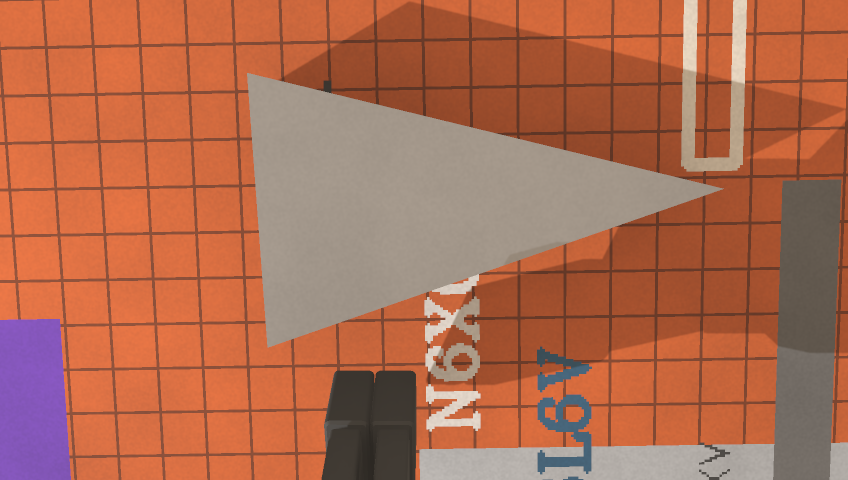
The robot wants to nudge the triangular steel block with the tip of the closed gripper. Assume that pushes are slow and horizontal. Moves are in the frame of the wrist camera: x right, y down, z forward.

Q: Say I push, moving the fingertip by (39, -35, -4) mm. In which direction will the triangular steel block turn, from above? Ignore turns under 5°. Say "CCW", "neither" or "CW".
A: CCW

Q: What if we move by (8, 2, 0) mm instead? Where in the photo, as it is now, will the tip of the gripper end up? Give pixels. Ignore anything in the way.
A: (414, 415)

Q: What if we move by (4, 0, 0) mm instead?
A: (396, 405)

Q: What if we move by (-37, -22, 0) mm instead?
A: (188, 293)

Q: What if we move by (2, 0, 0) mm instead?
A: (386, 405)

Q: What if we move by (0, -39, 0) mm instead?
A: (376, 207)

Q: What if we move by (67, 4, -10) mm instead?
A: (734, 441)
